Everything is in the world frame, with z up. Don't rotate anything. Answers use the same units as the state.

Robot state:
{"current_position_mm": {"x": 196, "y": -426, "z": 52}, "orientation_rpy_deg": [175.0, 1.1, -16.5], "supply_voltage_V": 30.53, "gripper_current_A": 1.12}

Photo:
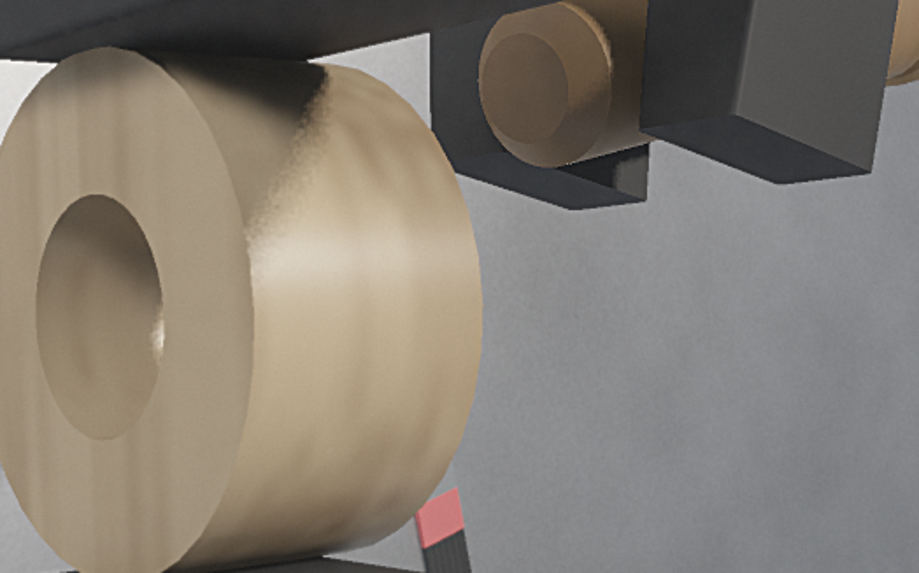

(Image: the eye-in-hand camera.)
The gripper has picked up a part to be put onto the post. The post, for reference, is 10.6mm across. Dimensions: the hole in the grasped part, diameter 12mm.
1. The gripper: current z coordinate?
52

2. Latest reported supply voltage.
30.53 V
